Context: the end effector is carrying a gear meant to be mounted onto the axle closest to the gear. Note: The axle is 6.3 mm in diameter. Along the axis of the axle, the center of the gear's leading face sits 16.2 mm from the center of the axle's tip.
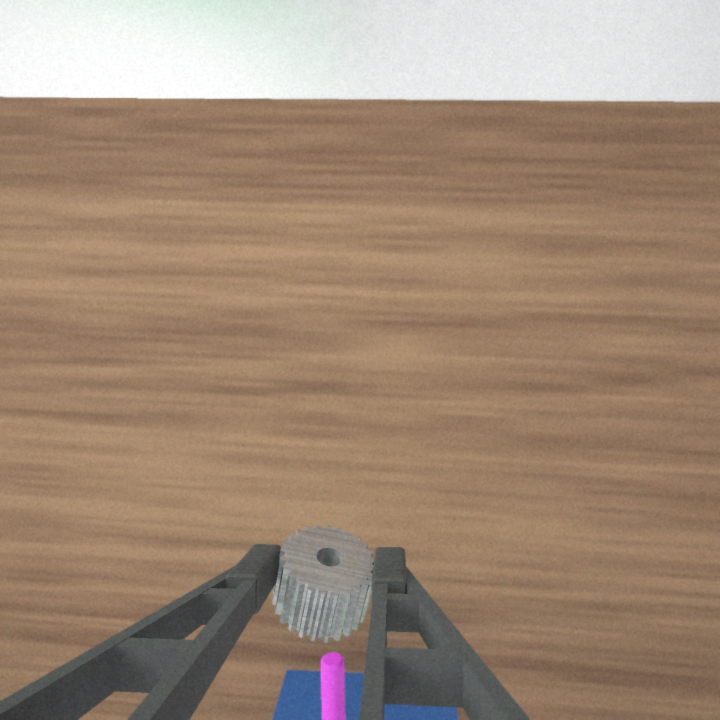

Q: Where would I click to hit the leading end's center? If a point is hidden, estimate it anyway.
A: x=320, y=600

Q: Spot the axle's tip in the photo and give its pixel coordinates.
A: x=332, y=658

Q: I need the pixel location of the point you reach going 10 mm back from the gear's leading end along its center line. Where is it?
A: x=326, y=570

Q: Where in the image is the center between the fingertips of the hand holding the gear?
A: x=328, y=561

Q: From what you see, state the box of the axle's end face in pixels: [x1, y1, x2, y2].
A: [323, 652, 341, 665]

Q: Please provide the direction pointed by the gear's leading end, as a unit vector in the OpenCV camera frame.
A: [-0.19, 0.93, 0.30]

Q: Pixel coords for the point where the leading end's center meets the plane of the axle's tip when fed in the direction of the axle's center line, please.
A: x=321, y=656

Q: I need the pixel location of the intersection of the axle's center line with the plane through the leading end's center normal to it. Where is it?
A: x=331, y=602

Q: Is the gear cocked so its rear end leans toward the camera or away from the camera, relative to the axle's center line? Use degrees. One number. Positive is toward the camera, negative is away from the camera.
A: 12

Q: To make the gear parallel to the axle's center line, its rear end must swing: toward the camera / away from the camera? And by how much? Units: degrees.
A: 12° away

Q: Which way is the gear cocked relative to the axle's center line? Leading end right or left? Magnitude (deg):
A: 11° left

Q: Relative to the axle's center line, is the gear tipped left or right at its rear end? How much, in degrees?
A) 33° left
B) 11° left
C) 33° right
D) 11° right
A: D

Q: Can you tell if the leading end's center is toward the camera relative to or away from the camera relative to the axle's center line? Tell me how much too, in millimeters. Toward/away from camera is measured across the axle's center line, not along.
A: 1.2 mm away

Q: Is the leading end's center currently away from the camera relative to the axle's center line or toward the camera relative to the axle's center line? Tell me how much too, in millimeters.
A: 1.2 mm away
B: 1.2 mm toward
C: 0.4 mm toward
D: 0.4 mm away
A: A

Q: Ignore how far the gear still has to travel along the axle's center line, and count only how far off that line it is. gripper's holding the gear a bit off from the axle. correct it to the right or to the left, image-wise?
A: to the right

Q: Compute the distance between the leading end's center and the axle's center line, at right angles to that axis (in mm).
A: 3.1
